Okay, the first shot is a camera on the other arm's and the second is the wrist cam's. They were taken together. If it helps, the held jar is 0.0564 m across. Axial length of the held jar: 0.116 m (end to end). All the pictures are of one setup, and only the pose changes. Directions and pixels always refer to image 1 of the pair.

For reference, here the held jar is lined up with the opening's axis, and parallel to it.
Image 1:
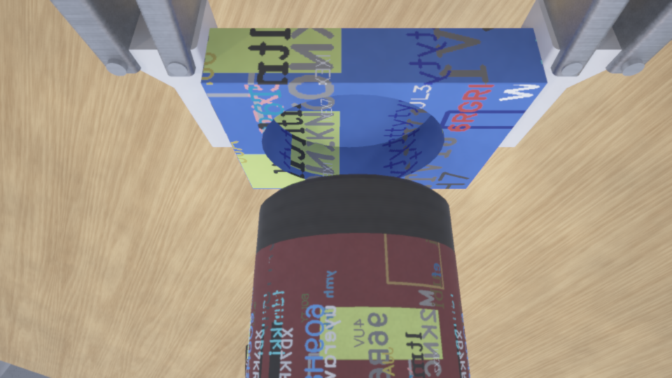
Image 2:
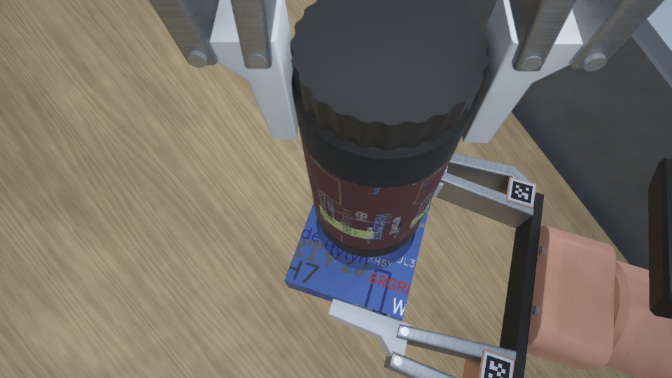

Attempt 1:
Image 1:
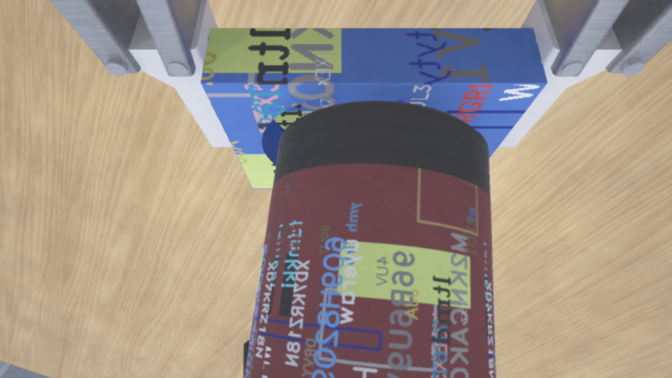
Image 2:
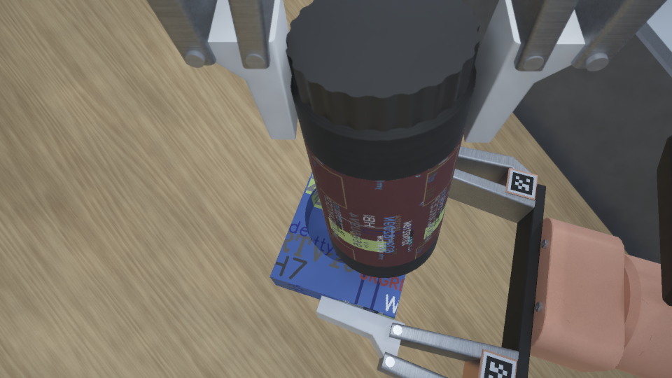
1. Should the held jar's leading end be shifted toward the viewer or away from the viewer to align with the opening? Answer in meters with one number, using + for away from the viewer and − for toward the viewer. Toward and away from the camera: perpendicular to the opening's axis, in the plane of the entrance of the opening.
0.015

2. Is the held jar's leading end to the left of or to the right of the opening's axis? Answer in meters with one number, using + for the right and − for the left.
0.009

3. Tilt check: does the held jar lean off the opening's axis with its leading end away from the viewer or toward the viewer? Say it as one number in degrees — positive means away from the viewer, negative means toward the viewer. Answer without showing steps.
-5

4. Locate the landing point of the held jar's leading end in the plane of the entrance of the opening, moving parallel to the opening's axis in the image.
[379, 122]
